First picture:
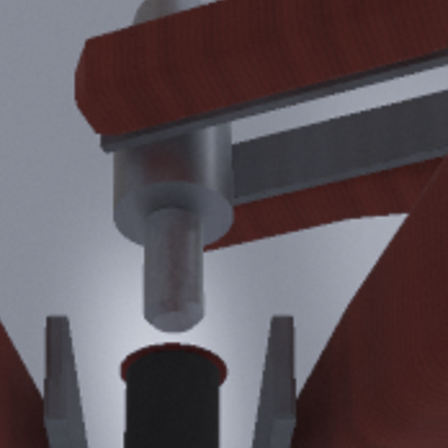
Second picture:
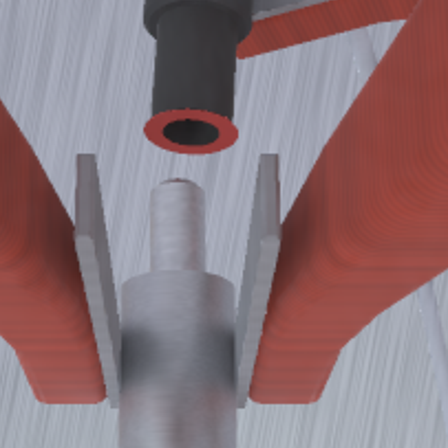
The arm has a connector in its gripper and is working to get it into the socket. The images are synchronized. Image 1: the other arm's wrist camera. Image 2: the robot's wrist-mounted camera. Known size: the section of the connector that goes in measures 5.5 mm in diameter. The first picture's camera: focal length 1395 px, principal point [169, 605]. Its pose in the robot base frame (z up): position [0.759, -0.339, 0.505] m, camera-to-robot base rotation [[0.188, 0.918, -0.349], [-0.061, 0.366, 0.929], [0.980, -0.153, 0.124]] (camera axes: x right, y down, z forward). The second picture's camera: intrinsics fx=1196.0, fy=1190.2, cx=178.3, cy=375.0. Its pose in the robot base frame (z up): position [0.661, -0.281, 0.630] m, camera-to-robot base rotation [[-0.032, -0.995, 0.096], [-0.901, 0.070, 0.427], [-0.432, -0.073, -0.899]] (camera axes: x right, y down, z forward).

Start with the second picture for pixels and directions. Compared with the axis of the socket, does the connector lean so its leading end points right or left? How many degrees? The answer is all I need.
Left, 3.3°
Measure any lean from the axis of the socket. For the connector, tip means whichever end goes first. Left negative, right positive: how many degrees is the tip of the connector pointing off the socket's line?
-3.3°
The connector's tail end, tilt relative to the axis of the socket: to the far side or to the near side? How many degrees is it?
Near side, 0.2°
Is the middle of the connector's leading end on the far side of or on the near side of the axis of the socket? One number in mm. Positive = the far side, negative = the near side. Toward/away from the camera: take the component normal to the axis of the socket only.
0
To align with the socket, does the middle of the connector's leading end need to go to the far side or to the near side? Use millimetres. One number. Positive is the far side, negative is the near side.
0
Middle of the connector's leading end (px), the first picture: [173, 322]
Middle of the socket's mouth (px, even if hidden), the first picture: [173, 372]
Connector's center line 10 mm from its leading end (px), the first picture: [173, 227]
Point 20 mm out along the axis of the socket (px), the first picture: [176, 185]
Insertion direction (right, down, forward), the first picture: [-0.02, 0.93, -0.37]
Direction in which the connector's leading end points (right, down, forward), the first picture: [0.00, 0.95, -0.32]
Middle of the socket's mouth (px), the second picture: [191, 132]
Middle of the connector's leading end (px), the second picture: [177, 186]
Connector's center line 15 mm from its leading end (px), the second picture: [177, 329]
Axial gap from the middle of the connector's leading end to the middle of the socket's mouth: 6 mm
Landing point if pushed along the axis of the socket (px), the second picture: [181, 134]
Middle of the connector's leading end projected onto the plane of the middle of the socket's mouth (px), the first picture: [173, 379]
